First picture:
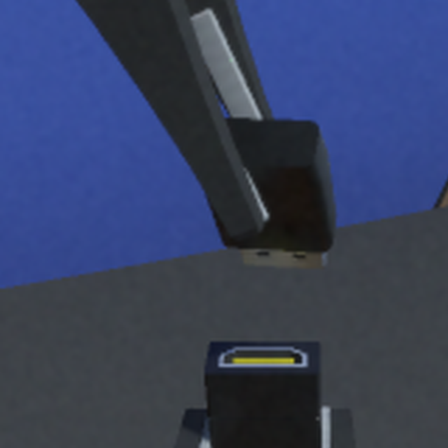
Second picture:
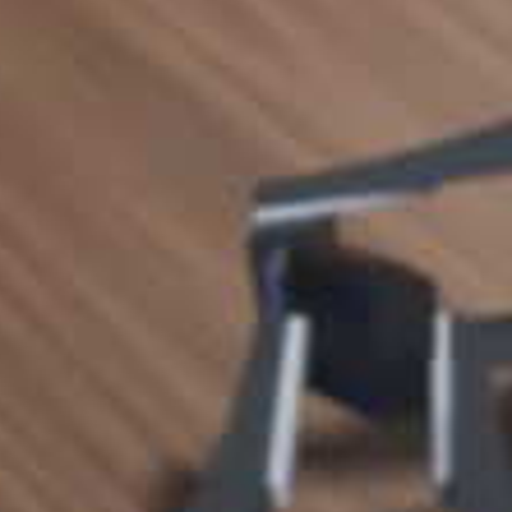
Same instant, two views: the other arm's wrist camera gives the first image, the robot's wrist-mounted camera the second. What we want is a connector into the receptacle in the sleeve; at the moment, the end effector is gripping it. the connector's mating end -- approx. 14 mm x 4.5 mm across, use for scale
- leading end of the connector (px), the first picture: (286,256)
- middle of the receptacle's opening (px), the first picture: (263,357)
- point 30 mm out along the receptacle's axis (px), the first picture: (256,207)
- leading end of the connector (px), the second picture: (281,299)
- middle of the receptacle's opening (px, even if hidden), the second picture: (293,301)
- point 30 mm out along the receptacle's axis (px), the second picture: (267,351)
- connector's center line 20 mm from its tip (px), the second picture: (356,329)
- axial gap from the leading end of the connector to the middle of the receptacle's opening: 21.5 mm
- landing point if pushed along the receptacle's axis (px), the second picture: (298,268)
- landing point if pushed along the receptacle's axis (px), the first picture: (289,361)

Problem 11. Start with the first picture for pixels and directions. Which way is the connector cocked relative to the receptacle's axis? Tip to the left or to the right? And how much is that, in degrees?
7 degrees right

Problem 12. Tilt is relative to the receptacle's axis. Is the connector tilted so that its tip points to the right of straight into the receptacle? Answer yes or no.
yes

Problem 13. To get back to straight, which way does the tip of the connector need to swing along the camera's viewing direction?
Toward the camera

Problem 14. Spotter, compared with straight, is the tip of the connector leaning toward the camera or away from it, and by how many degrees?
Away from the camera, 34°

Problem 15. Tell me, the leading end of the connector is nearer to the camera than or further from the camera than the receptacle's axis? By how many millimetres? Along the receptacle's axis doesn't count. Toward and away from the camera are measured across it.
1.9 mm nearer

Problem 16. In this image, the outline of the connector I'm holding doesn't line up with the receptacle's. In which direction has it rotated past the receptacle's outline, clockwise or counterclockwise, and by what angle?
Clockwise, 9°.

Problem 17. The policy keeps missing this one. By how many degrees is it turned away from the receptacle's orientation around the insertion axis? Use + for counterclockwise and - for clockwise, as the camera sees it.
-9°
